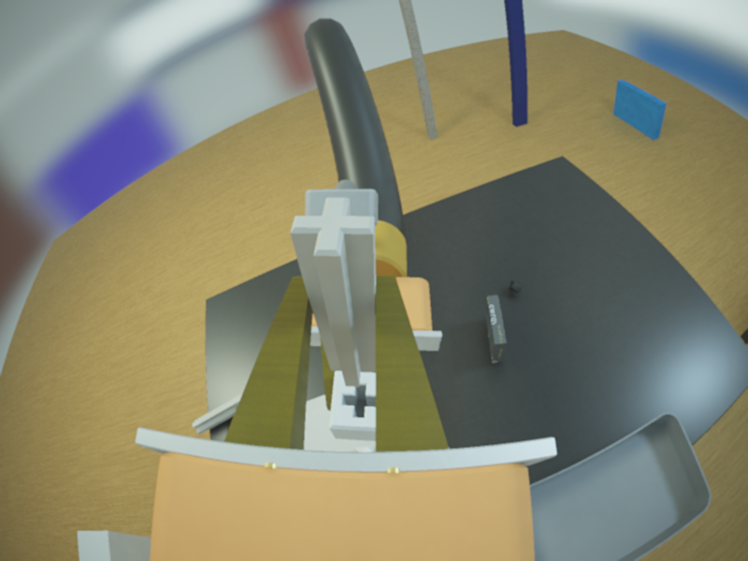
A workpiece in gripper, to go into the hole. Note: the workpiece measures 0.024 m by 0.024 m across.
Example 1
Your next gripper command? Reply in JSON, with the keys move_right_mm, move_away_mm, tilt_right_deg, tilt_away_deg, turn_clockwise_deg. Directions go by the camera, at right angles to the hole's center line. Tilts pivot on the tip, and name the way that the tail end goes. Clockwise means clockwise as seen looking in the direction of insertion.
{"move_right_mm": 0.0, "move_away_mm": -0.2, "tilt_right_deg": 0, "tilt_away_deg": 0, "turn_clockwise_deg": 0}
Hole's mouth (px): (359, 400)
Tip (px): (354, 366)
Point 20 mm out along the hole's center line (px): (358, 391)
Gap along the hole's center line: 61 mm
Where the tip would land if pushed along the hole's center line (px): (359, 400)
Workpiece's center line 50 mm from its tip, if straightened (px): (347, 319)
